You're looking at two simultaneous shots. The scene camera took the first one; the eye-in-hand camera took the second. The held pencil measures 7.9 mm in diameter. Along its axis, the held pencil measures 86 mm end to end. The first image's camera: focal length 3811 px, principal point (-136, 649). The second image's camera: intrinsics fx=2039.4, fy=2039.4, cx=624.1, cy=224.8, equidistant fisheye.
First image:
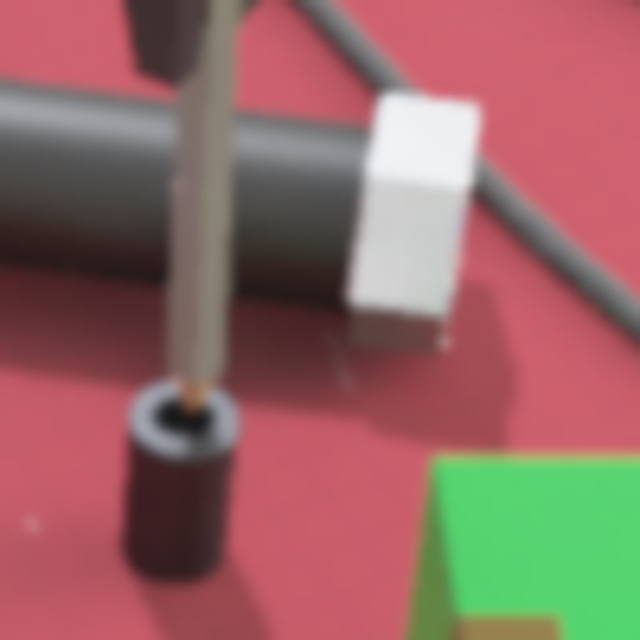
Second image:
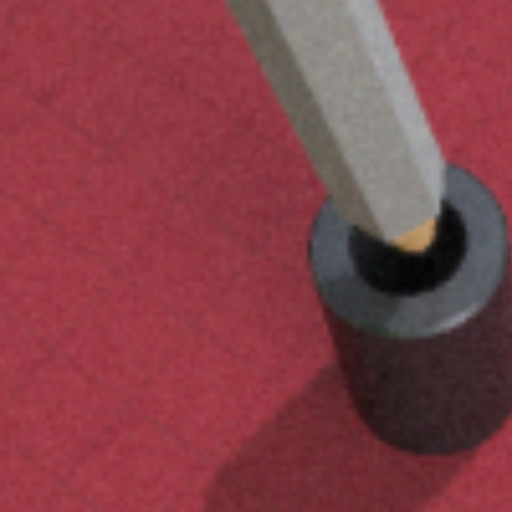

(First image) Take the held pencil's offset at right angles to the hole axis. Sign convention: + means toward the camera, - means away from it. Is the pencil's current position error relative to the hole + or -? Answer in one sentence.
The error is -.
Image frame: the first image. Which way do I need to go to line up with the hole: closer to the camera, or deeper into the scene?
Closer to the camera.
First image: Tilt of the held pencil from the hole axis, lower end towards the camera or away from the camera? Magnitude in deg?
away, 7°
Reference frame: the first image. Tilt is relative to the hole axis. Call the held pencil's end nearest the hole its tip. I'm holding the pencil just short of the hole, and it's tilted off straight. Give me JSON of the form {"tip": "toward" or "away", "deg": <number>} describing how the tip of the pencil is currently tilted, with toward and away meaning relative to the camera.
{"tip": "away", "deg": 7}
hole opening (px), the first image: (183, 417)
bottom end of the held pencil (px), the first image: (193, 413)
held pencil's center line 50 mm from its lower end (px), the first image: (204, 139)
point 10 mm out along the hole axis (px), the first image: (188, 359)
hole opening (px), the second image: (408, 242)
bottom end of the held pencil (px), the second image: (422, 251)
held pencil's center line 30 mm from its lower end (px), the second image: (319, 35)
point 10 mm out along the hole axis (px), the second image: (394, 175)
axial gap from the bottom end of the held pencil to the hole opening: 0.2 mm
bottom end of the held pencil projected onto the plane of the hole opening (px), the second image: (422, 252)
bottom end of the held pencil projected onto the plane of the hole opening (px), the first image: (193, 414)
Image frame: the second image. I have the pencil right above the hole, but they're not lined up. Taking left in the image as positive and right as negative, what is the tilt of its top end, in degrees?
7°
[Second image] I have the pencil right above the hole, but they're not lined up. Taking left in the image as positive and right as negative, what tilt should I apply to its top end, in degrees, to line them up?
-7°
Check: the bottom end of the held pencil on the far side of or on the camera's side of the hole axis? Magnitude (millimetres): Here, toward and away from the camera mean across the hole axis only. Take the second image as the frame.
camera's side, 1.0 mm
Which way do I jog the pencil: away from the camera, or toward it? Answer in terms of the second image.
away
